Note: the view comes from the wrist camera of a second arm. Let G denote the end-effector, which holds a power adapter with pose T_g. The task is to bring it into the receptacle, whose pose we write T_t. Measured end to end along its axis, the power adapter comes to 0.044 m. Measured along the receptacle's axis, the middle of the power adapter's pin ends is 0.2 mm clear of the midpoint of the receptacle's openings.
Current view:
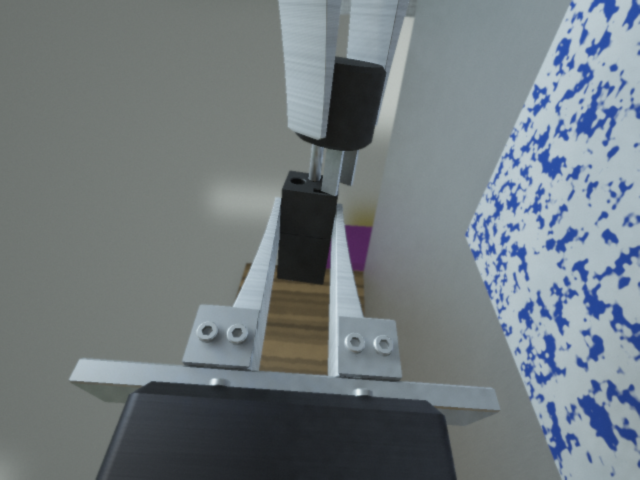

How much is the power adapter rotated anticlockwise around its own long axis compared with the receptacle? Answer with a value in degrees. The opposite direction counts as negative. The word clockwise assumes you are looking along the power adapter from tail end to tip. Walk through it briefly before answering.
Across its tip, its midline runs from (309, 178) to (343, 191)
Matched to the receptacle, that would run from (306, 181) to (346, 187)
So it's rolled about 28° clockwise
So: -28
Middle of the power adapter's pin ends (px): (326, 184)
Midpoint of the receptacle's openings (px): (312, 182)
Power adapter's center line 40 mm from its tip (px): (341, 74)
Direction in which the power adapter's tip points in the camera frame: [-0.12, 0.82, 0.56]
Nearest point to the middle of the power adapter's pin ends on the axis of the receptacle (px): (312, 182)
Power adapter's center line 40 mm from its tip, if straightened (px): (341, 74)
